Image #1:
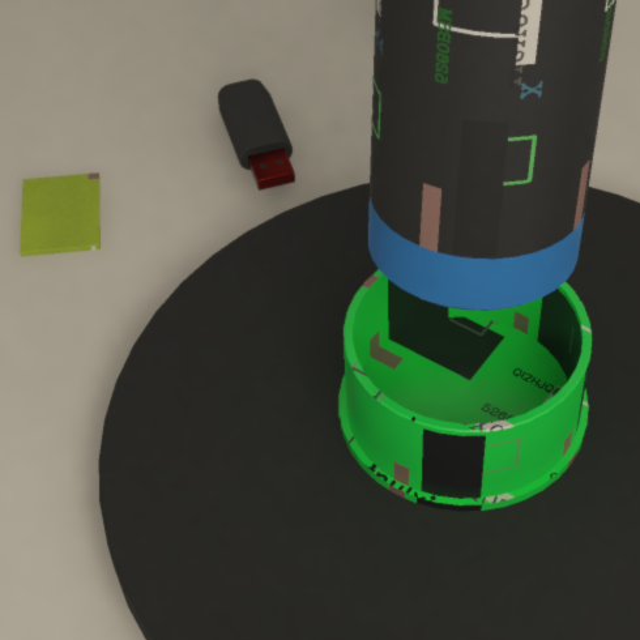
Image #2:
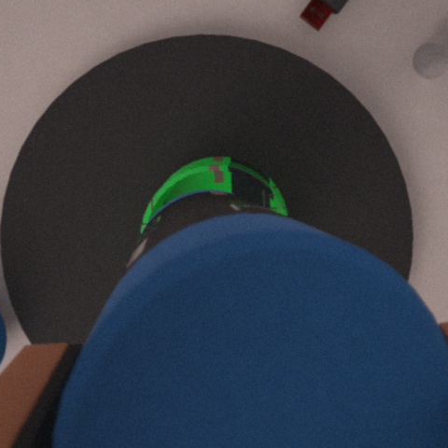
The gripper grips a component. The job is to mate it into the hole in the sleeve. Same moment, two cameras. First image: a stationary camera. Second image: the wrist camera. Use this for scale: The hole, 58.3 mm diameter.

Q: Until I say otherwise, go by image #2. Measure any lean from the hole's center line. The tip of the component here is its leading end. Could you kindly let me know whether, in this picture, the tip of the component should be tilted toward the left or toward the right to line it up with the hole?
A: The tip should be tilted toward the right.
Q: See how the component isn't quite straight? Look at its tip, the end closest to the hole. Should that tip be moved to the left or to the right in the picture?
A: Right
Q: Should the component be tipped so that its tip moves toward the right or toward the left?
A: Its tip should move toward the right.
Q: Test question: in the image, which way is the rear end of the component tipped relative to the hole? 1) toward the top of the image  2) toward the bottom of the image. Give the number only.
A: 1
